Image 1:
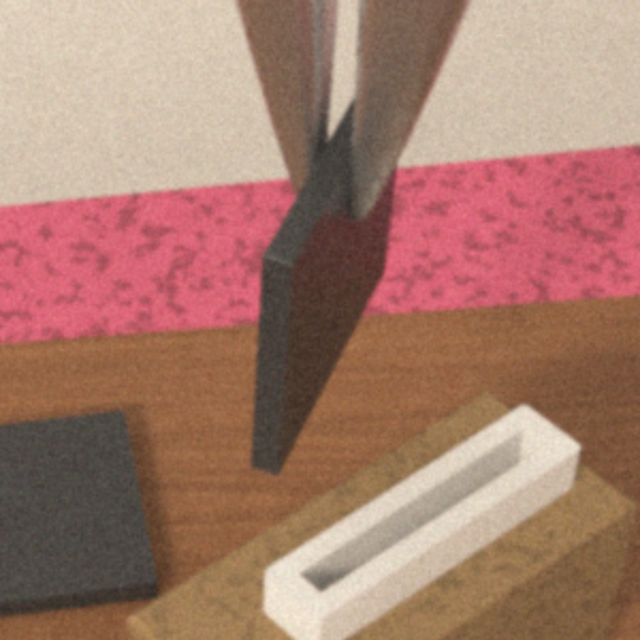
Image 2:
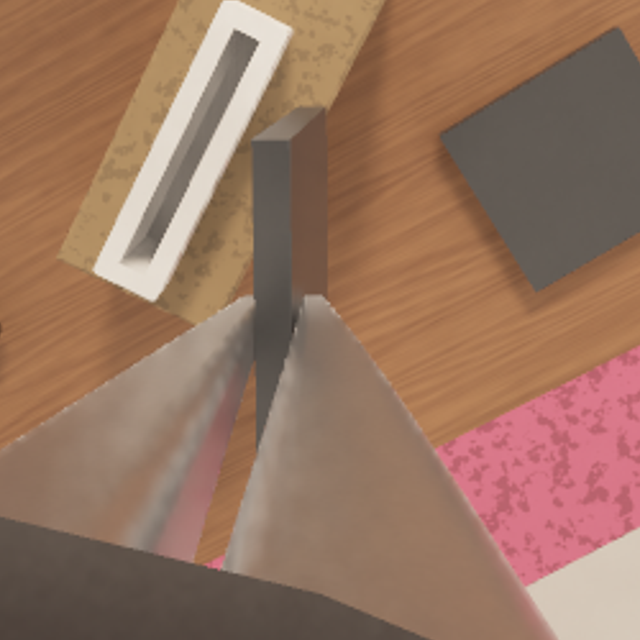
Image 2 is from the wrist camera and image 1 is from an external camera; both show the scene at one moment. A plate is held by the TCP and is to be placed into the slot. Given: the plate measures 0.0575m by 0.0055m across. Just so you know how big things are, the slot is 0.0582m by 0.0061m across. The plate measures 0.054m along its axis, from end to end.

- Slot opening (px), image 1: (425, 508)
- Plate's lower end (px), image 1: (320, 367)
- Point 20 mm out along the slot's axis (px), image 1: (435, 432)
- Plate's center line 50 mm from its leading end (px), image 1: (337, 166)
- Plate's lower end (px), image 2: (314, 244)
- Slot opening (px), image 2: (188, 154)
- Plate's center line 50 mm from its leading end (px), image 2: (277, 328)
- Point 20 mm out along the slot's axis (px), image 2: (165, 174)
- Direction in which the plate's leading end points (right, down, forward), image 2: [0.03, -0.11, 0.99]
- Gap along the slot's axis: 11.3 mm
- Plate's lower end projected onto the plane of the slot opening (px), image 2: (318, 229)
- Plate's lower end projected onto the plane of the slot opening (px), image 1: (317, 409)
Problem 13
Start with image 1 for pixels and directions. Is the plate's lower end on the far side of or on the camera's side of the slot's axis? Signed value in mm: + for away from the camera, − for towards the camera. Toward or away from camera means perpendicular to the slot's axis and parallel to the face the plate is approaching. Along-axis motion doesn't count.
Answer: 23.8
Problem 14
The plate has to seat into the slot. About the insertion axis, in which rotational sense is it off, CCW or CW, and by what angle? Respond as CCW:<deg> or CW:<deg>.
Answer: CCW:27
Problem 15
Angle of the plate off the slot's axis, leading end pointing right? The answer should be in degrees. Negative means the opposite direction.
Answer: -1
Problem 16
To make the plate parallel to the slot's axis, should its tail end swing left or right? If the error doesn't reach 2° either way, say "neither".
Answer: neither
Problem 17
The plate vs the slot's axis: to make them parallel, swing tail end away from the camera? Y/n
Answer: Yes
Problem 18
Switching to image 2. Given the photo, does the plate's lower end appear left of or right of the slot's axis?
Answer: Right
